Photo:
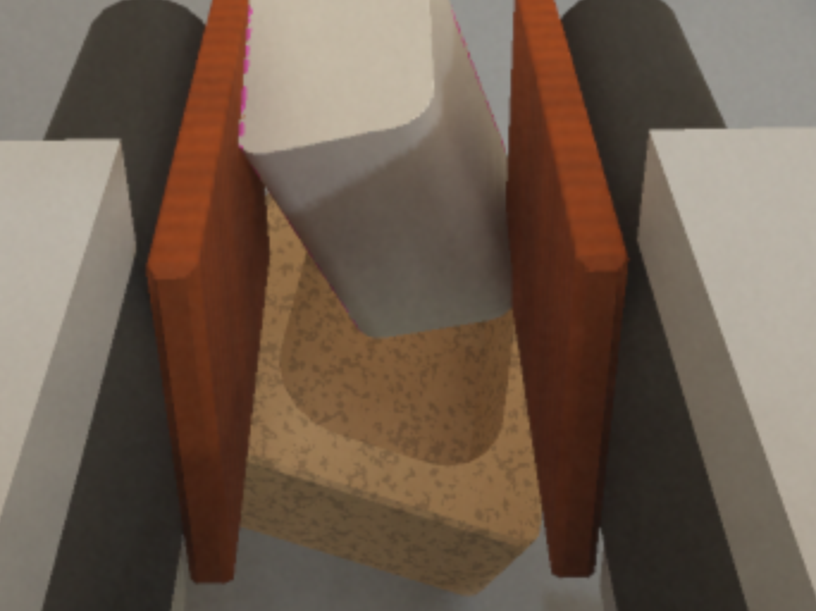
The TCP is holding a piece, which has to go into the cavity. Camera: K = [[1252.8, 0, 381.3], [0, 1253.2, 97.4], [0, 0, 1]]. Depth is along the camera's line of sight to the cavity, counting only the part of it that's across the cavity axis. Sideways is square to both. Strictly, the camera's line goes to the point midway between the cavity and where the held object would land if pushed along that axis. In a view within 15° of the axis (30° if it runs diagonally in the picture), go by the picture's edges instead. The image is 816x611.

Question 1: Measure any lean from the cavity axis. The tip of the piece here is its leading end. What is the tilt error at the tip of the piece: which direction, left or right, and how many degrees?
Right, 30°

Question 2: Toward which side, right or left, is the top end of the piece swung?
left

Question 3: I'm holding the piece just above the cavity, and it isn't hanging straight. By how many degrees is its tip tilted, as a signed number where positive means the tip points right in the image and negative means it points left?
30°

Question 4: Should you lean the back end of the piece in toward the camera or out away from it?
away

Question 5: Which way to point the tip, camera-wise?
Toward the camera.

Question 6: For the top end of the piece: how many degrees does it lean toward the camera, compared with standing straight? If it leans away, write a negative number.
+19°

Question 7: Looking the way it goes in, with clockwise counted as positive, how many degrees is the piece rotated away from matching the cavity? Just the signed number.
-11

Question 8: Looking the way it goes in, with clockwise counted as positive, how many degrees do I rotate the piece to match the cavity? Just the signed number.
+11

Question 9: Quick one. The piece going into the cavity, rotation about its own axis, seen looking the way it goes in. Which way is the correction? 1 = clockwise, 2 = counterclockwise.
1

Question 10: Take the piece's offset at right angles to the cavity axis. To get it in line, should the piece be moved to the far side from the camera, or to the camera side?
To the far side from the camera, 5.2 mm.

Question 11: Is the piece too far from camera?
No

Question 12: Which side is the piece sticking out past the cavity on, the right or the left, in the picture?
left
